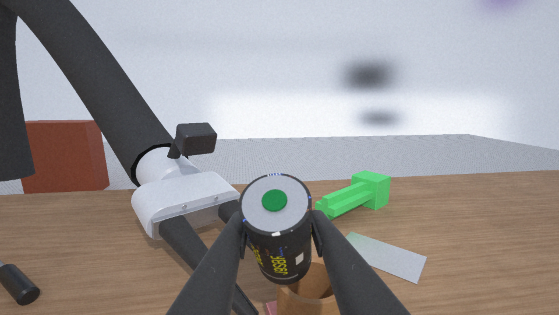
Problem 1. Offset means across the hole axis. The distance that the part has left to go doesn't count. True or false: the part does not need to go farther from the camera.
False
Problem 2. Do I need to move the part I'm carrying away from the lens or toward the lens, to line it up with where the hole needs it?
I need to move it away from the lens.
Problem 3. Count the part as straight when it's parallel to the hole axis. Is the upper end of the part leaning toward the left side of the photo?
Yes
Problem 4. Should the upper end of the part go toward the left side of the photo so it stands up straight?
No
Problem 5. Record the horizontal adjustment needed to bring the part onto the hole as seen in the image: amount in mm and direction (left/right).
17.4 mm right
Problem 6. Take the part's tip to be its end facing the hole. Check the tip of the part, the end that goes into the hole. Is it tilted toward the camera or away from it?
Away from it
